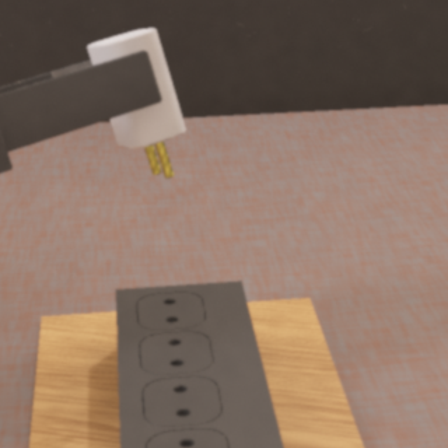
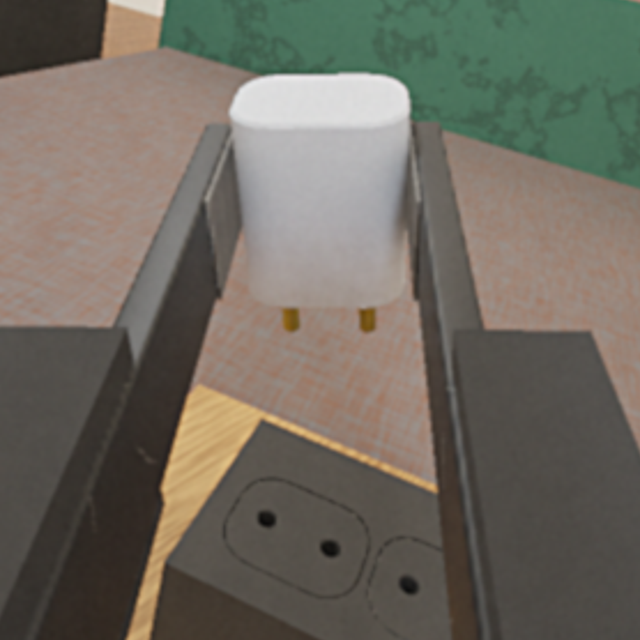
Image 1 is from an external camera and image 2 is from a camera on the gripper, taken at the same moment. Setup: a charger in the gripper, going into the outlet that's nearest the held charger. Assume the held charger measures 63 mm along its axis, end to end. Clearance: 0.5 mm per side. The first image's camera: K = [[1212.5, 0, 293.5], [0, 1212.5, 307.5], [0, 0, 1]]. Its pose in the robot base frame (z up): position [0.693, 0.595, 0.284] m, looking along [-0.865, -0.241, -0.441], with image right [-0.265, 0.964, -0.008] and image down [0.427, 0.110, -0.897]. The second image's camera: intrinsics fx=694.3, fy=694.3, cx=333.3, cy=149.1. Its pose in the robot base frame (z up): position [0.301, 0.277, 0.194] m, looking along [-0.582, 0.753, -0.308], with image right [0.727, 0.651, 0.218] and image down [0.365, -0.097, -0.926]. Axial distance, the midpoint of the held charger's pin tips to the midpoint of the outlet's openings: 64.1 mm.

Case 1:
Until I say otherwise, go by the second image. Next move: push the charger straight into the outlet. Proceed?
No. Tilt the charger's tail end 12.4 degrees right and 11.7 degrees away from the camera, pivoting on its bottom. Roll it 16.8 degrees clockwise, as seen from its tail end. Shift the charger 6 mm right and 1 mm towards the camera. Then slide it straight in.
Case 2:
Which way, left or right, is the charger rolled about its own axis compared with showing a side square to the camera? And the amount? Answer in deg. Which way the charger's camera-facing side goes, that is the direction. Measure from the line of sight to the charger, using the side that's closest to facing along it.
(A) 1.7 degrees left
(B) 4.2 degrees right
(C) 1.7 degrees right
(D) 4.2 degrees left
D
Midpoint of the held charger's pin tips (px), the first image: x=163, y=175
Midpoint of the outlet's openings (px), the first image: x=170, y=310
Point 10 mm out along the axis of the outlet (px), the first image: x=169, y=291
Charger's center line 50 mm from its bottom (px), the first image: x=129, y=66
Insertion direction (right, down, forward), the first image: [0.01, 0.90, 0.44]
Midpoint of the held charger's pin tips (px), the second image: x=329, y=328
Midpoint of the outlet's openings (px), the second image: x=298, y=533
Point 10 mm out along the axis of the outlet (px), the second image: x=305, y=505
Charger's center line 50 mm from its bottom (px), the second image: x=322, y=151
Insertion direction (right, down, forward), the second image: [-0.22, 0.93, 0.31]
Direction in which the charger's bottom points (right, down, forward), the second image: [0.03, 0.88, 0.47]
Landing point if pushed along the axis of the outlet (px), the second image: x=279, y=523
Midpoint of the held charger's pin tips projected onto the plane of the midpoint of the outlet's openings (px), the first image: x=171, y=304
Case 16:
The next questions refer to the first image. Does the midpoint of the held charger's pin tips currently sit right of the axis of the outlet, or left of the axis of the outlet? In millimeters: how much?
0 mm
